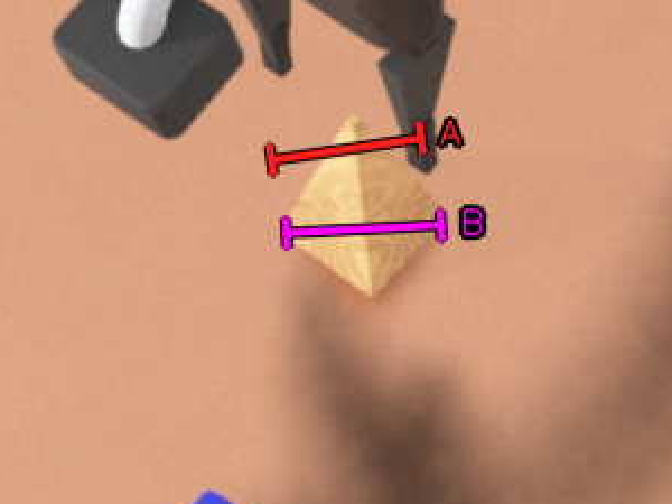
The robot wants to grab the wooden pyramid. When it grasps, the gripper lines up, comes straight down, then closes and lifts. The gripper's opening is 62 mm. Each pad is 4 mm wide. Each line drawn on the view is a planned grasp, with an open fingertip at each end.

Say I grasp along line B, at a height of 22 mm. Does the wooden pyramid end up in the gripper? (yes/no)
no
